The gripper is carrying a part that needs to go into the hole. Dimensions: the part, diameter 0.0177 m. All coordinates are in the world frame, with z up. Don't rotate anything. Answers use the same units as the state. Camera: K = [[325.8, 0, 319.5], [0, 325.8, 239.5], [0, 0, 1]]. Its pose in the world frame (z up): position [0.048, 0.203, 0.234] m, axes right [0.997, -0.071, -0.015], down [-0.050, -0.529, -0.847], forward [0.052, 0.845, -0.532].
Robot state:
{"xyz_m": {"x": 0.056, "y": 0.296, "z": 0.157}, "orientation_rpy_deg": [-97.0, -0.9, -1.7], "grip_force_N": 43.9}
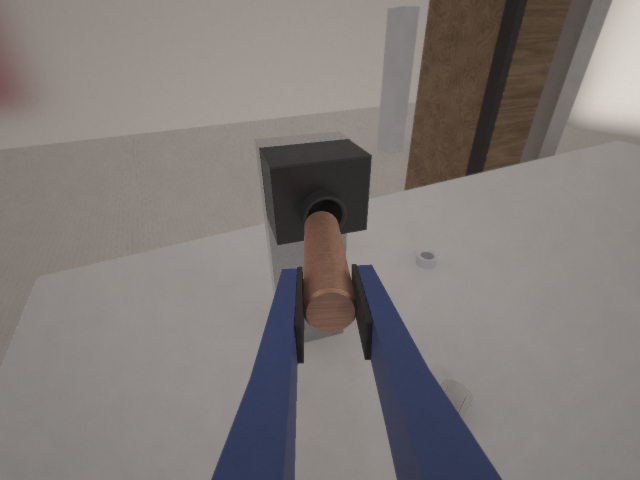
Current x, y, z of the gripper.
{"x": 0.056, "y": 0.296, "z": 0.157}

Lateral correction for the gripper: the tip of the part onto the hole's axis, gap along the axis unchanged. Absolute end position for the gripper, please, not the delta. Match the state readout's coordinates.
{"x": 0.062, "y": 0.297, "z": 0.156}

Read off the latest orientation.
[-97.0, -0.9, -1.7]
